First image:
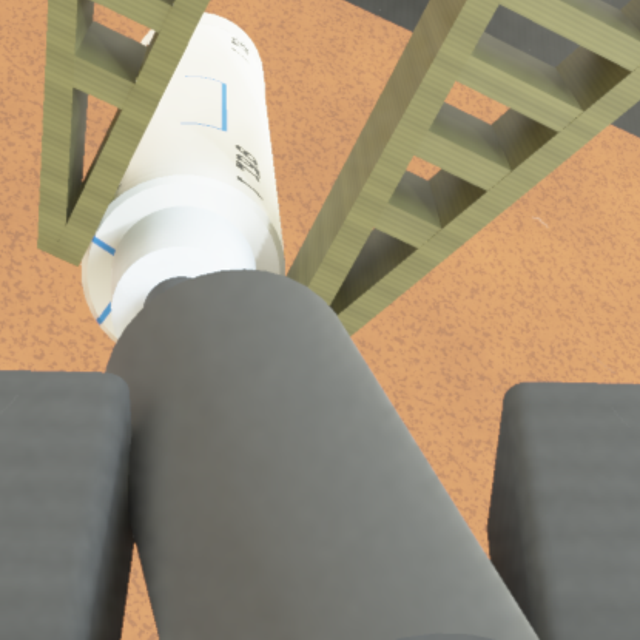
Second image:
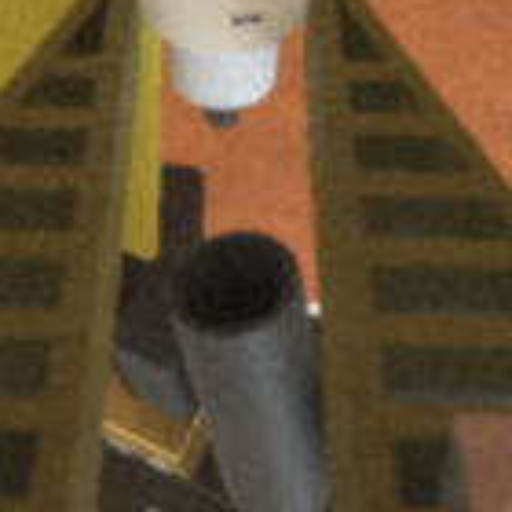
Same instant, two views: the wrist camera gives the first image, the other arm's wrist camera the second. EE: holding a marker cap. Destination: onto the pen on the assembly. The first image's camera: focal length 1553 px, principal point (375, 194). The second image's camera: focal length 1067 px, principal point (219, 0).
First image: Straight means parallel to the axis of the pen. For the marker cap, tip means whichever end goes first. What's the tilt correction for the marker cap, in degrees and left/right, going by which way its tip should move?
10° right

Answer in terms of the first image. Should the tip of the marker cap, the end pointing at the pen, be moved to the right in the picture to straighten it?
Yes

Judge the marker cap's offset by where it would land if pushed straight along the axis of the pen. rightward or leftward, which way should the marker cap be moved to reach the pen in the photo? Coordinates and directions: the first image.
leftward

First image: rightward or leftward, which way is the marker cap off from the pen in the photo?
rightward

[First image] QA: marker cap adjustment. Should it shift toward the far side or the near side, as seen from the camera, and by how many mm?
Far side, 5.6 mm

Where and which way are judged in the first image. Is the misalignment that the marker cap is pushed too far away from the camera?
No

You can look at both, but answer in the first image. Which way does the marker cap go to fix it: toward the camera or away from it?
Away from the camera, 5.6 mm.

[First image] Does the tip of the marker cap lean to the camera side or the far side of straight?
It leans to the camera side, by 3°.

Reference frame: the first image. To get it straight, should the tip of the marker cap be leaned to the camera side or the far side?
Lean it 3° to the far side.
